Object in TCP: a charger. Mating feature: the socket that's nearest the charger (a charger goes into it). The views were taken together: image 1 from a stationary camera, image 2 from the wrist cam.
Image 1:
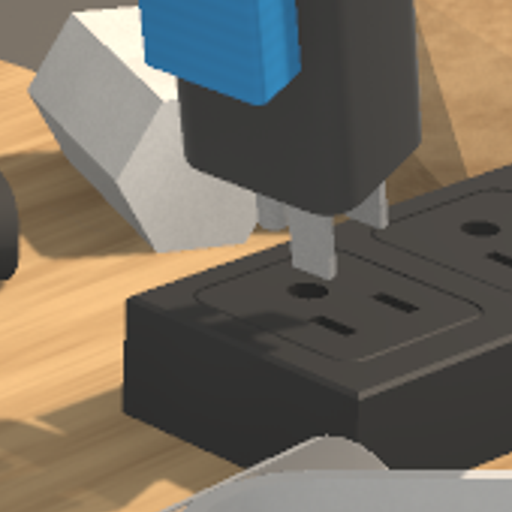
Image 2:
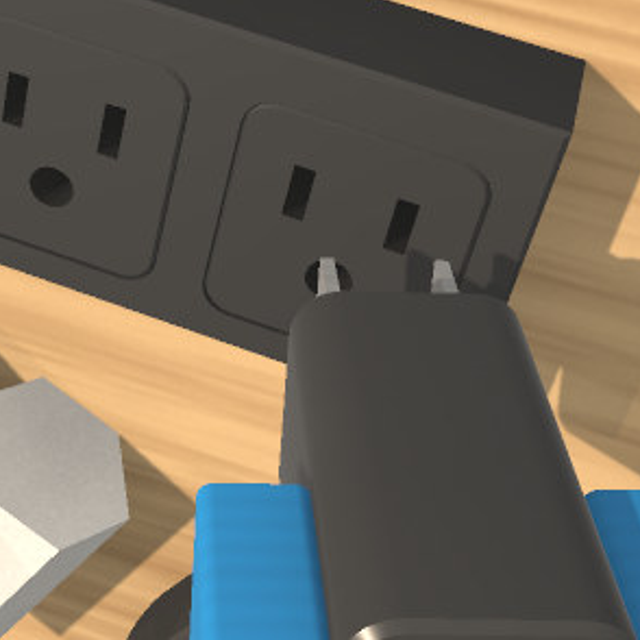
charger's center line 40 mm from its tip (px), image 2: x=433, y=569
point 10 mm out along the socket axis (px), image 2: x=321, y=291
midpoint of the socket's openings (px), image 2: x=339, y=243

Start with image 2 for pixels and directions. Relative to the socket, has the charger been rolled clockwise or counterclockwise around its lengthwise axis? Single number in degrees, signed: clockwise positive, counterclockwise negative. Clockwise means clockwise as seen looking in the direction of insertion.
-9

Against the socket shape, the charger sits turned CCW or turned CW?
CCW
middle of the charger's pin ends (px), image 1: x=309, y=235
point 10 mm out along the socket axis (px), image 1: x=341, y=237

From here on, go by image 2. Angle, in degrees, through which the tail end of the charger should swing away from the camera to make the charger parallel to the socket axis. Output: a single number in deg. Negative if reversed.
8

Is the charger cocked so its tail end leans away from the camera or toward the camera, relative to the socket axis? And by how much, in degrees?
toward, 8 deg
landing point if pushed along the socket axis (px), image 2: x=397, y=259

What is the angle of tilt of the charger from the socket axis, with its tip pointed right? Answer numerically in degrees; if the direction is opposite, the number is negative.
-17
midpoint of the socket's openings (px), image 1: x=337, y=303
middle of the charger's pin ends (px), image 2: x=377, y=320
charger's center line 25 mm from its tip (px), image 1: x=298, y=92
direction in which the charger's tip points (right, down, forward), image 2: [-0.01, -0.44, 0.90]
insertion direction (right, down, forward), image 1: [-0.01, 0.91, 0.41]
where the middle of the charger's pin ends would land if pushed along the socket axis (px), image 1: x=305, y=316

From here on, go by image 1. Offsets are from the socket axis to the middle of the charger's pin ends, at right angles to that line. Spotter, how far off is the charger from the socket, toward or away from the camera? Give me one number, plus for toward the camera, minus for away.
+5.6 mm

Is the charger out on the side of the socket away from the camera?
No

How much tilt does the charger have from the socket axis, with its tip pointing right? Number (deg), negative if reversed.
6
